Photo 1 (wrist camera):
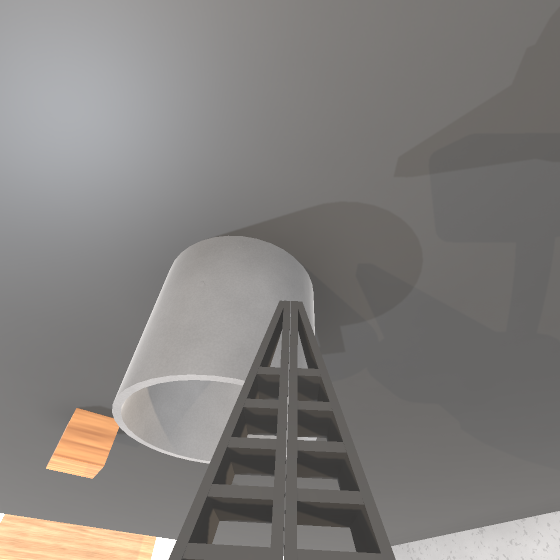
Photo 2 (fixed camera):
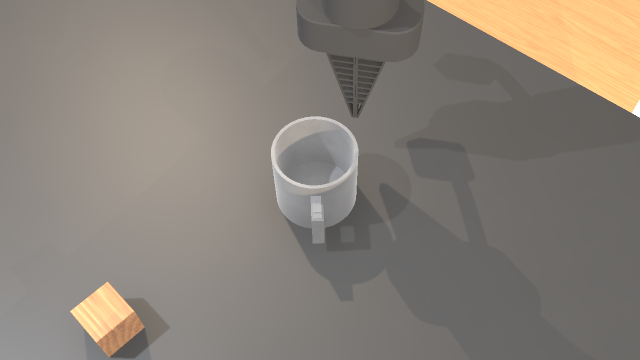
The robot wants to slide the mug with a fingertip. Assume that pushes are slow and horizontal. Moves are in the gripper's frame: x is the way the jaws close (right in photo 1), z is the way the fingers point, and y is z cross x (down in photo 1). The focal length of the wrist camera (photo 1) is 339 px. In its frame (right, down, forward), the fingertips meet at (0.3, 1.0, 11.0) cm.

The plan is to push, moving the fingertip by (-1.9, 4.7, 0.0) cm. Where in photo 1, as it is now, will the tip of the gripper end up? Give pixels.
(242, 383)

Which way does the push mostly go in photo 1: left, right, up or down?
down

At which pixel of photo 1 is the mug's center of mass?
(236, 345)

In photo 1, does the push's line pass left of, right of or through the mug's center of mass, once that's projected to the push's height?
Through it

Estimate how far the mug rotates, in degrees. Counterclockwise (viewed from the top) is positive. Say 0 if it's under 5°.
0

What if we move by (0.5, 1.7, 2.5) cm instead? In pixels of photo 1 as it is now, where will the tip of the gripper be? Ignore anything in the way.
(302, 291)

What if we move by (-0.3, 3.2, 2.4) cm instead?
(283, 318)

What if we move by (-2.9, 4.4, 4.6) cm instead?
(234, 298)
